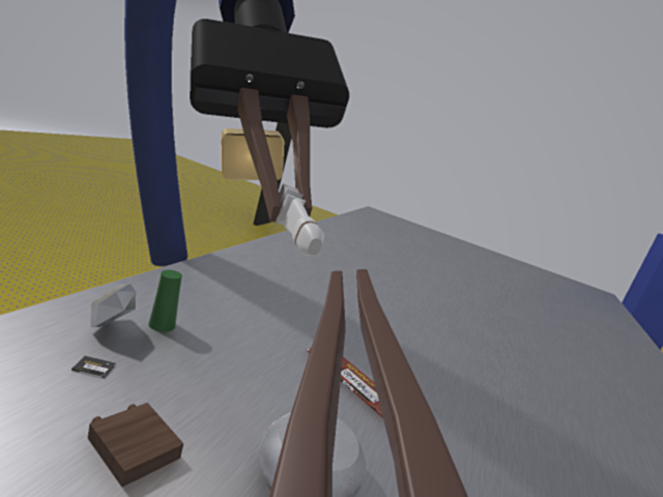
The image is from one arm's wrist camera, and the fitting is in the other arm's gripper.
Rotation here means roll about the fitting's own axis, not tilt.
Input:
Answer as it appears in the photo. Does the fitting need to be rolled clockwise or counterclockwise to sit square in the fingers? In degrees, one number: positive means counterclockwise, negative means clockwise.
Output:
17
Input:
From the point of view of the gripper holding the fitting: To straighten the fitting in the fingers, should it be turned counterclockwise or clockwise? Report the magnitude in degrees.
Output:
Clockwise, 17°
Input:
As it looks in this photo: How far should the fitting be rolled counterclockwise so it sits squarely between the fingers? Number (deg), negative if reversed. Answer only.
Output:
17
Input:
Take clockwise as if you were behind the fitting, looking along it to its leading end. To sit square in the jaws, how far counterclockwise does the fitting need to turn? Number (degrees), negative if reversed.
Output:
-17
